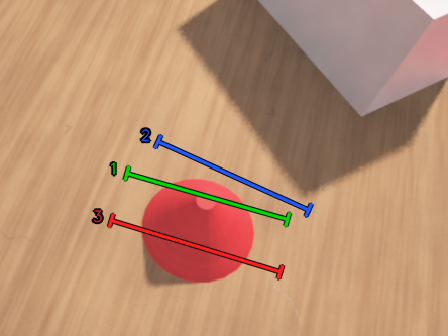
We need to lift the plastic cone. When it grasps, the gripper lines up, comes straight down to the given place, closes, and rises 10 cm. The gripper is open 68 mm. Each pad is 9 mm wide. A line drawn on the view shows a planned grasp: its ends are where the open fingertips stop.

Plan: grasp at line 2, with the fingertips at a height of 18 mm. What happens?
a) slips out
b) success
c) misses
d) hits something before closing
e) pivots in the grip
c
